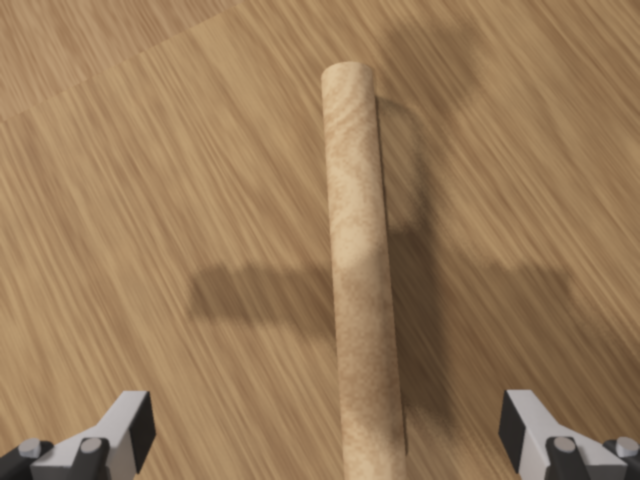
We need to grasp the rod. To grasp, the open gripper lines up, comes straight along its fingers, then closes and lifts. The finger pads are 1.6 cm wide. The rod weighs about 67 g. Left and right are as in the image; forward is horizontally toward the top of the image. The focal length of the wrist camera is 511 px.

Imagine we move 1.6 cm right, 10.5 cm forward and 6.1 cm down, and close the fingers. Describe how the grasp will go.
The fingers miss it, and close on air.

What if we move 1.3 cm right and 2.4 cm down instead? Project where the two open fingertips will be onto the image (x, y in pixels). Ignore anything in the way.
[213, 407] and [514, 406]

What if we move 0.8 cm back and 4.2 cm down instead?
[188, 427] and [465, 426]

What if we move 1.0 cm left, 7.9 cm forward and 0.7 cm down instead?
[149, 172] and [444, 170]

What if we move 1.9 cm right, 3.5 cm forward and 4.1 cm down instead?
[243, 311] and [506, 310]

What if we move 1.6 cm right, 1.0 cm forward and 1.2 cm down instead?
[216, 376] and [535, 375]
